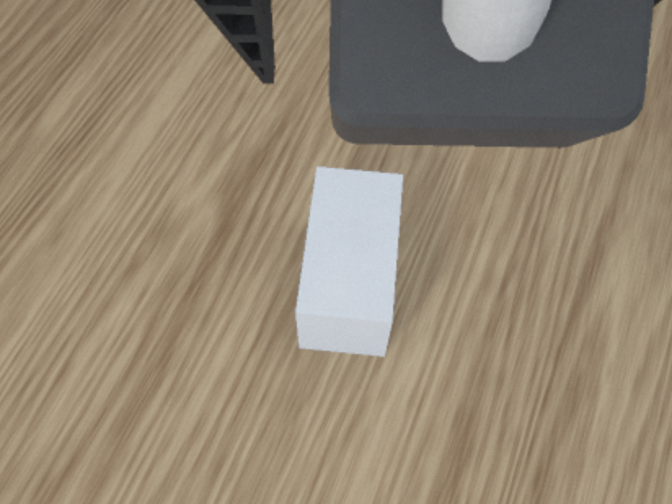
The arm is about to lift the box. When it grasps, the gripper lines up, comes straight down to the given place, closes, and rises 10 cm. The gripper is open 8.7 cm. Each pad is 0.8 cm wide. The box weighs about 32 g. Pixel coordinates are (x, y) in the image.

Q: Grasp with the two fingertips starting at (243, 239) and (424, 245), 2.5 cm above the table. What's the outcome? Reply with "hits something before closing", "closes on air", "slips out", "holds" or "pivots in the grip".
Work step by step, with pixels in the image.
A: Way in: clear.
The fingers overlap it by 1.4 cm from their tips.
Width at the pads: 4.1 cm
Once gripped, the pads press on it head-on.
Weight: about 32 g
Center of mass: (350, 261), 0.7 cm horizontally from the middle of where it's gripped
The pads can hold that.
Answer: holds
